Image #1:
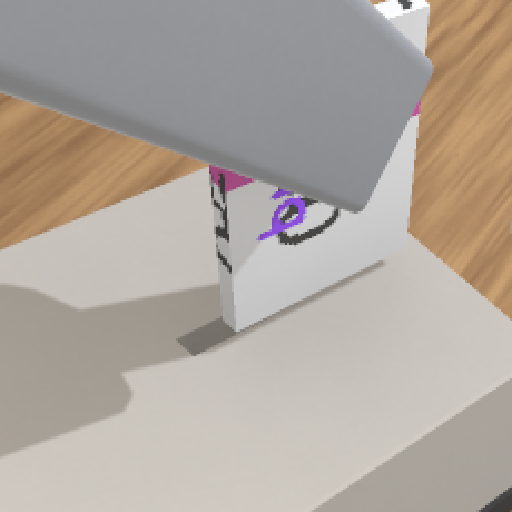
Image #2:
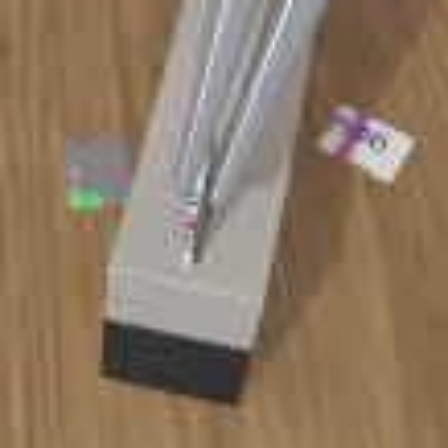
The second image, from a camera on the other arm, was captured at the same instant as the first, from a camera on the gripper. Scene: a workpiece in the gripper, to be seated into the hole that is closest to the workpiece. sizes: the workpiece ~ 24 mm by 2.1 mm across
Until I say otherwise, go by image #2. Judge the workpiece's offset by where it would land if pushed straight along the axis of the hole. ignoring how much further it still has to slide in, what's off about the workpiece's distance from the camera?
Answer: it's too close

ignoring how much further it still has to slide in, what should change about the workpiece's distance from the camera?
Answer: make it farther

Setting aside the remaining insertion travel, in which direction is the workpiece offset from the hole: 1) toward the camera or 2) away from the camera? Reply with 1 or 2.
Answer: 1

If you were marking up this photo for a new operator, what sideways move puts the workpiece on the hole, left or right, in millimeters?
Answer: Right, 2 mm
